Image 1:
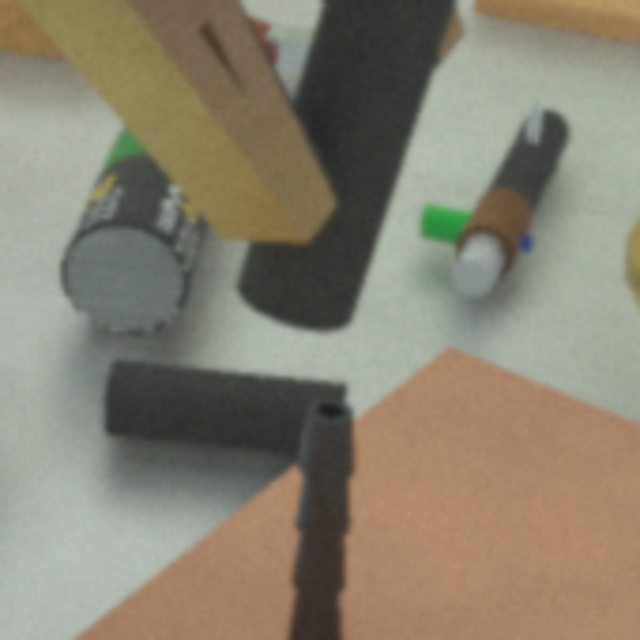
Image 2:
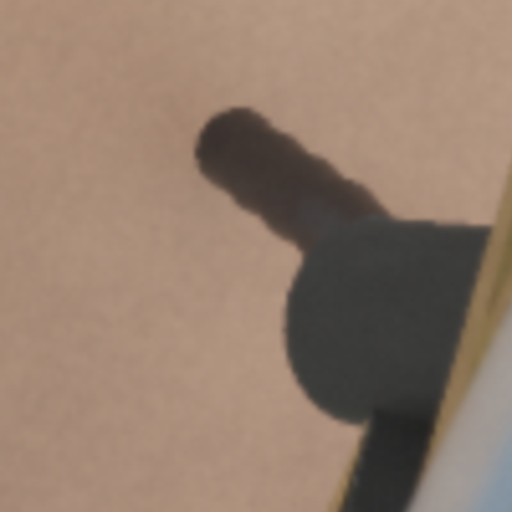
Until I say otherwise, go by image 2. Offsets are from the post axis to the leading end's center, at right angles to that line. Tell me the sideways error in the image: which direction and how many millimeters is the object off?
Left, 4 mm
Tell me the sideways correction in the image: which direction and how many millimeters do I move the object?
Right, 4 mm
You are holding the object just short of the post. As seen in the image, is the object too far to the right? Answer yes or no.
No
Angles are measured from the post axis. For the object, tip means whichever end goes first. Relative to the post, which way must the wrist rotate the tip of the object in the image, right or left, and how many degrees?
Right, 12 degrees
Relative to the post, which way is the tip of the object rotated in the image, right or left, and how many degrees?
Left, 12 degrees
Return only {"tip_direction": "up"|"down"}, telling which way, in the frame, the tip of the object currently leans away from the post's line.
{"tip_direction": "down"}
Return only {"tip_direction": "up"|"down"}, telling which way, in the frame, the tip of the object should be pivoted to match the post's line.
{"tip_direction": "up"}
